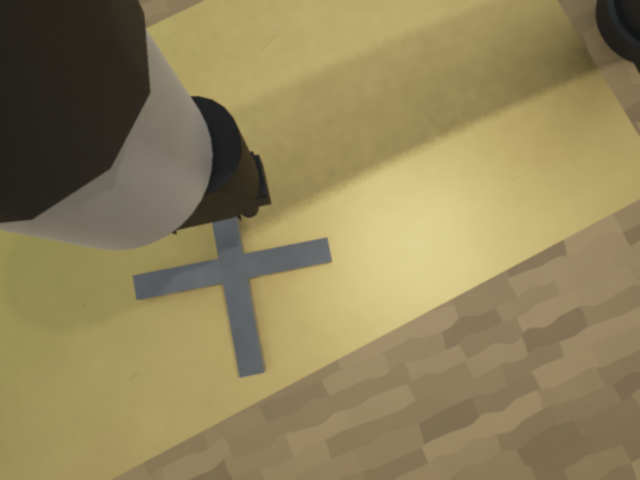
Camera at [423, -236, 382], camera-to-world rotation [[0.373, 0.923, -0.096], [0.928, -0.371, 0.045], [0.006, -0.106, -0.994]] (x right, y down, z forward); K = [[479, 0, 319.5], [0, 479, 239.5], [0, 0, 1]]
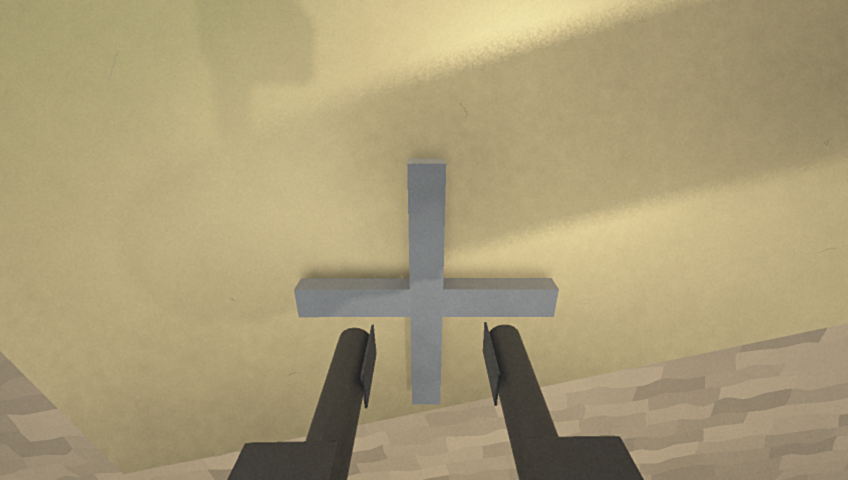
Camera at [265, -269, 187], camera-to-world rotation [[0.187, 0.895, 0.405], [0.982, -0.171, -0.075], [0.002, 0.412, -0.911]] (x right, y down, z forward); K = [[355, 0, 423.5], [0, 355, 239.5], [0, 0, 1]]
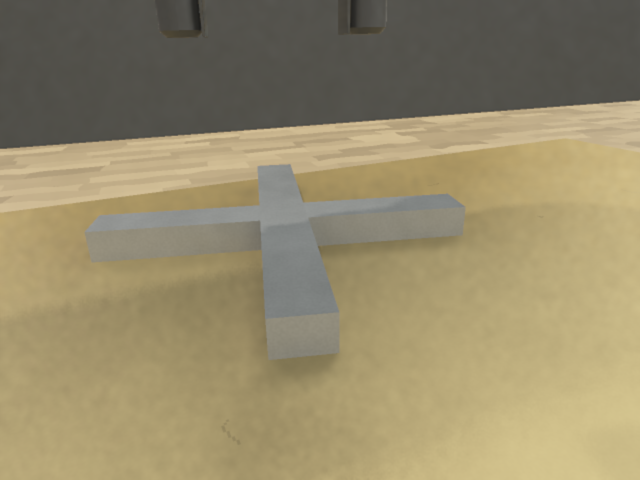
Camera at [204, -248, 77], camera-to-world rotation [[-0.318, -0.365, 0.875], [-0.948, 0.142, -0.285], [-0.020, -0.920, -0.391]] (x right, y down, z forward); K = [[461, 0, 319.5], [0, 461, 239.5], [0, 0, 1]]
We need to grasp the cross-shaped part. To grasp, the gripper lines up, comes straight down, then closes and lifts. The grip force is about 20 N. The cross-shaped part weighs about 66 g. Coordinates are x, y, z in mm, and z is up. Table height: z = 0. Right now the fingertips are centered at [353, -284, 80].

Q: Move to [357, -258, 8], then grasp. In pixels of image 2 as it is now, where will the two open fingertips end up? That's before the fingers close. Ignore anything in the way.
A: [436, 253] and [509, 252]

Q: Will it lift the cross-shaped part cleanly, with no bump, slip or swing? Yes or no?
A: No

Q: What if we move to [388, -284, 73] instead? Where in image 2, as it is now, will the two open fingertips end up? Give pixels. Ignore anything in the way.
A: [396, 391] and [490, 389]
